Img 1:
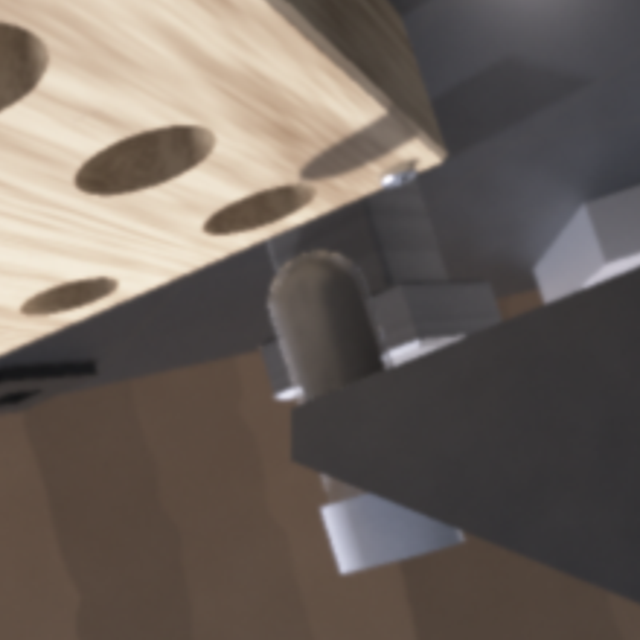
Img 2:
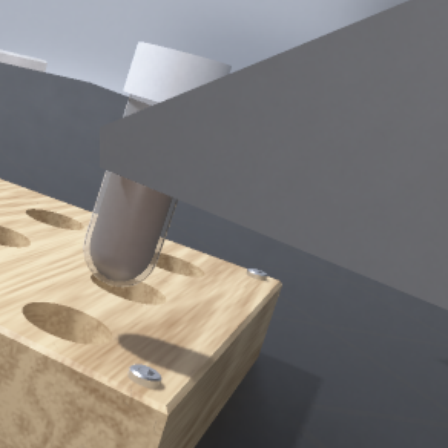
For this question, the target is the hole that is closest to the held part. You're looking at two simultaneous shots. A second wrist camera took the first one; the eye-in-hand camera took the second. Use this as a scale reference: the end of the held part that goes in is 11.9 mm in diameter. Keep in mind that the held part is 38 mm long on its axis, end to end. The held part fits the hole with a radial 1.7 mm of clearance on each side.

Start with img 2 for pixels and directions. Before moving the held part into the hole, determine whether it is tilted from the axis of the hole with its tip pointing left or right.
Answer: Left

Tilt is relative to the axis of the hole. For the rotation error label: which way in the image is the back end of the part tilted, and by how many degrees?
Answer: Right, 2°
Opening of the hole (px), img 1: (259, 211)
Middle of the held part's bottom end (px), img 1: (303, 256)
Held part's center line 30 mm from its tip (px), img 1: (379, 489)
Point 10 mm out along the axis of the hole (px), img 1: (281, 283)
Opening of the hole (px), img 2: (66, 322)
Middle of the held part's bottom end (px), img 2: (109, 283)
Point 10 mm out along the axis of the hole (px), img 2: (82, 266)
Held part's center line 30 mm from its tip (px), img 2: (167, 105)
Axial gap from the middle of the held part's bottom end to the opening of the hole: 8.4 mm
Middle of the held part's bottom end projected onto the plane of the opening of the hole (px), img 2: (95, 330)
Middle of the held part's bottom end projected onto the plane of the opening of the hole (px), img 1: (284, 193)

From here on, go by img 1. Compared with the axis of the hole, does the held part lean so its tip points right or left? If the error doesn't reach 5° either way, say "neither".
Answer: neither

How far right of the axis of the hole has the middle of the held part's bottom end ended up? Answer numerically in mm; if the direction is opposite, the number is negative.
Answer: 3.6

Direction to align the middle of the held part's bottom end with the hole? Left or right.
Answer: Left
